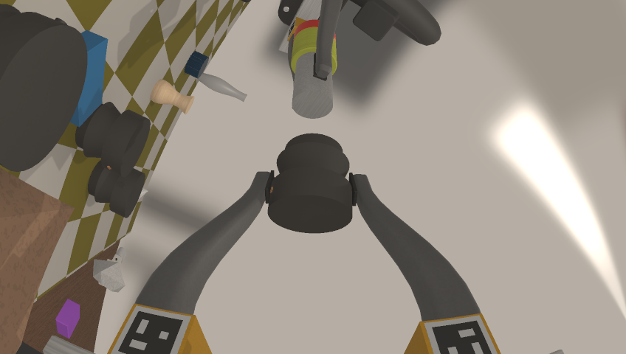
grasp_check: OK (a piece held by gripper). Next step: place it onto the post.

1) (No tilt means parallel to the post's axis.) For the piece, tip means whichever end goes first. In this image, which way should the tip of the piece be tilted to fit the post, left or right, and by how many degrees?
Left, 2 degrees
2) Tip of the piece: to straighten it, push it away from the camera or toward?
Toward
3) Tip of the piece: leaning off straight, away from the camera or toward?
Away
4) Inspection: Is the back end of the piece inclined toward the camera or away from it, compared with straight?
The back end is inclined 6° toward the camera.
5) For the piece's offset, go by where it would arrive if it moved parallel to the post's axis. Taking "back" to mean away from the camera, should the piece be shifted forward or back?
forward
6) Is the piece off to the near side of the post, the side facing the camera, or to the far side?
far
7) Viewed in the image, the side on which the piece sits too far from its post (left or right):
Right
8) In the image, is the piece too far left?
No
